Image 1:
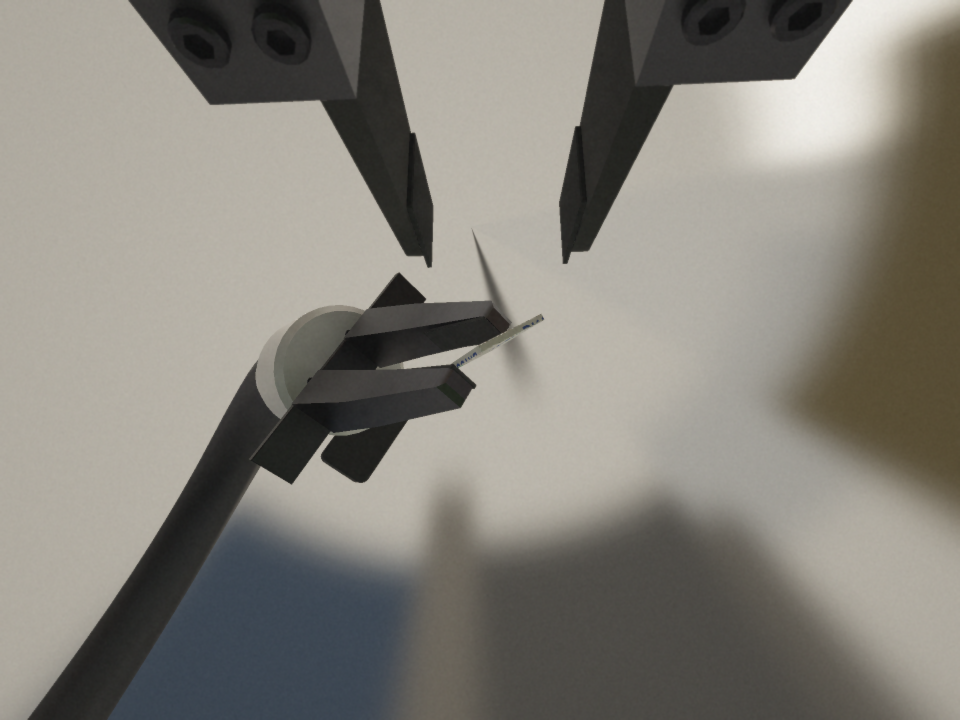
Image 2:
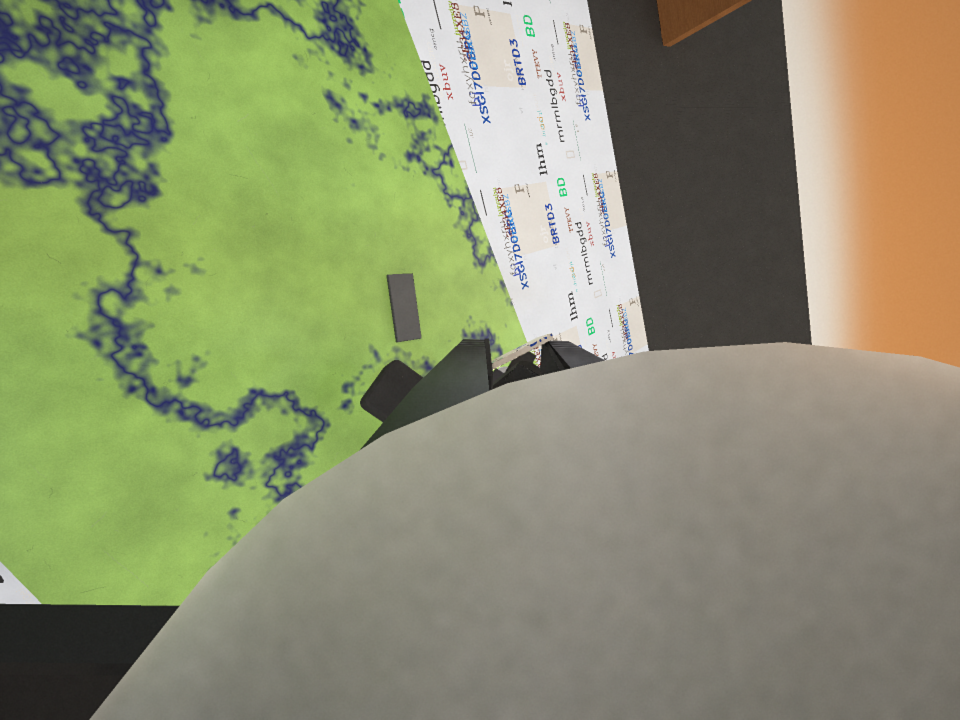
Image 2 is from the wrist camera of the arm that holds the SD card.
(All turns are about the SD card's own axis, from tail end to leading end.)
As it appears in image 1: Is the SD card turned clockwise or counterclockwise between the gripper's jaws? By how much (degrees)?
clockwise, 28°

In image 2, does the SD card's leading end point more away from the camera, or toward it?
away

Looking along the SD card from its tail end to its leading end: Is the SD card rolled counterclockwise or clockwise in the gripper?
counterclockwise
